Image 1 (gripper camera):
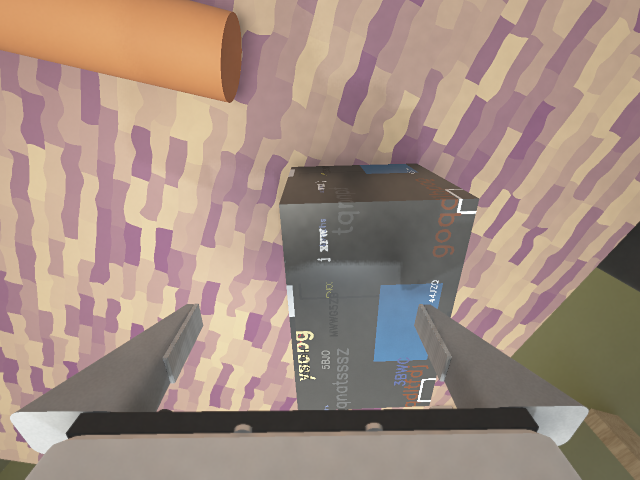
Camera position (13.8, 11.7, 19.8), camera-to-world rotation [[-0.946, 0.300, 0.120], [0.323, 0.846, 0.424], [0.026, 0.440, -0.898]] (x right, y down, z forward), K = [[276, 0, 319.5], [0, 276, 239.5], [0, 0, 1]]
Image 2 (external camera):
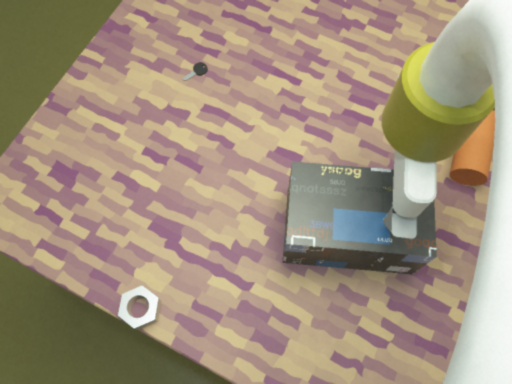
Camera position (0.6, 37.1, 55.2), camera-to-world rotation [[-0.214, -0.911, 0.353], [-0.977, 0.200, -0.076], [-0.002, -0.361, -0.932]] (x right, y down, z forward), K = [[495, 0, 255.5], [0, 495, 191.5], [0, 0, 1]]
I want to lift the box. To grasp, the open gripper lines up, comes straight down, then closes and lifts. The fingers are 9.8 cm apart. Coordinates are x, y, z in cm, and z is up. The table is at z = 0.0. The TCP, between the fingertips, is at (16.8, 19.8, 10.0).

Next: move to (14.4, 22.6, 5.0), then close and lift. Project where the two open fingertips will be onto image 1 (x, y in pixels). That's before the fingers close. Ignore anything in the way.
(283, 283) and (432, 283)

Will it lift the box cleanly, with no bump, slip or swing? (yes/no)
yes
